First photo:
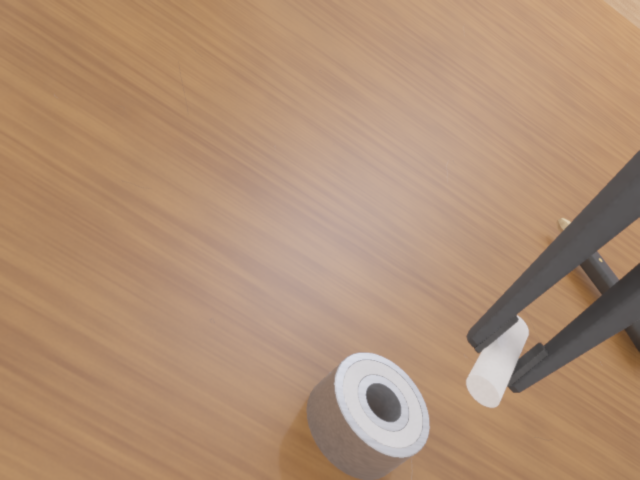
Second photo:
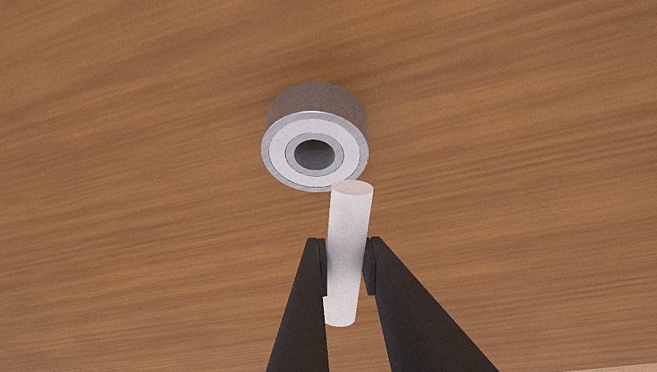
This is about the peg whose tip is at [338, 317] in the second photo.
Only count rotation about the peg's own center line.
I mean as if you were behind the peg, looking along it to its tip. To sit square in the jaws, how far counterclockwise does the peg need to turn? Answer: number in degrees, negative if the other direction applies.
4
